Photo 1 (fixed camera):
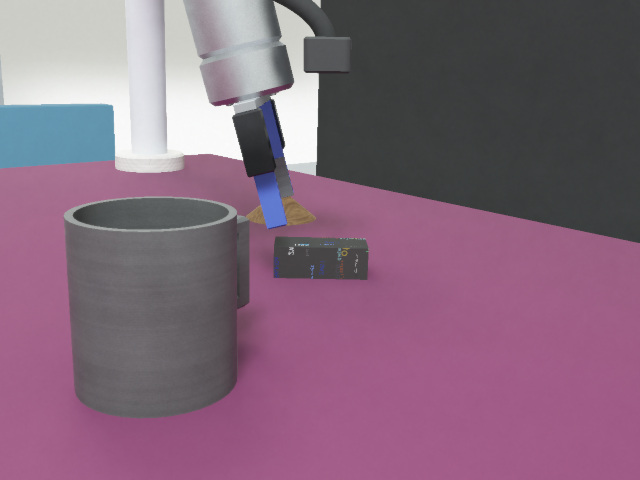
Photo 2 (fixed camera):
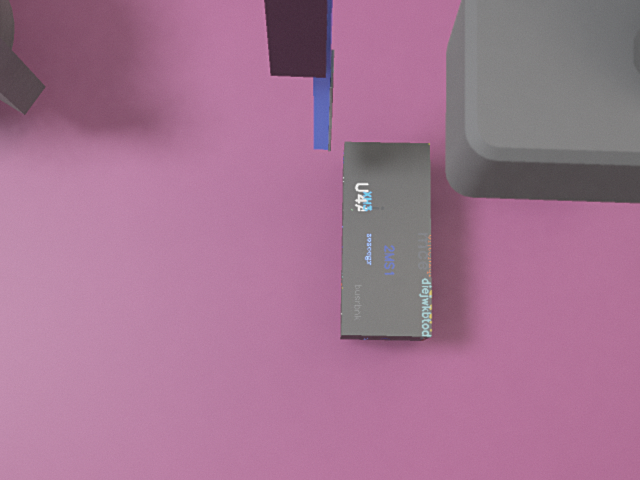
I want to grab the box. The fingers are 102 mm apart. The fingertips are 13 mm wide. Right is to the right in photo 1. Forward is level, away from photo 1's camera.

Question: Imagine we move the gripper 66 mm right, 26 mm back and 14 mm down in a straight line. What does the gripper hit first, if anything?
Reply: Nothing
